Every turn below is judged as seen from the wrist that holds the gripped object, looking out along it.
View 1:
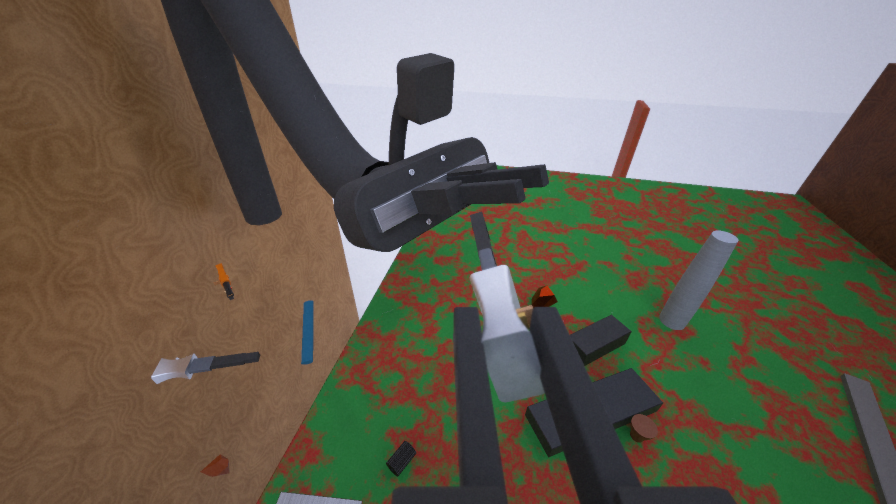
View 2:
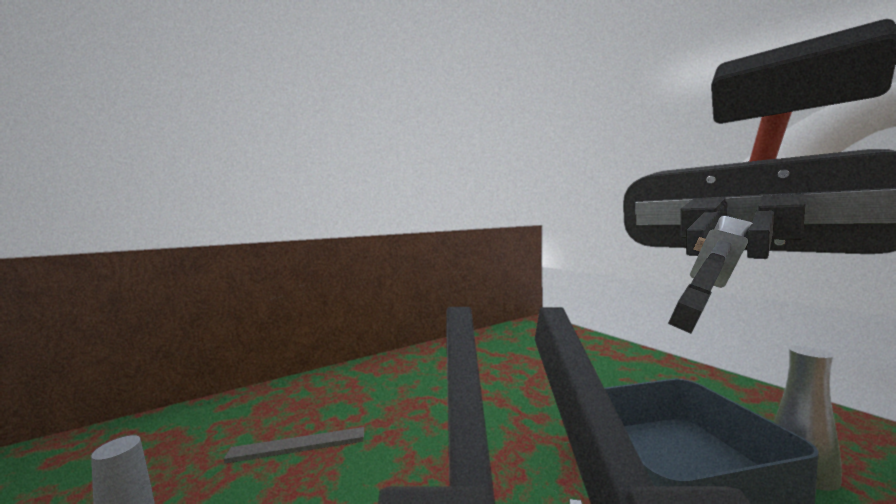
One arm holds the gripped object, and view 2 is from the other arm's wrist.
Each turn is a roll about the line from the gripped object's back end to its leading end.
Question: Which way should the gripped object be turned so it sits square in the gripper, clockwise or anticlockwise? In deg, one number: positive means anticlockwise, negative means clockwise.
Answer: -19

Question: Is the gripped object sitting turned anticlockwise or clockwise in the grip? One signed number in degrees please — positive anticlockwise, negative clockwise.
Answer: 19

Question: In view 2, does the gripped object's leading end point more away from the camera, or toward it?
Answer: Toward
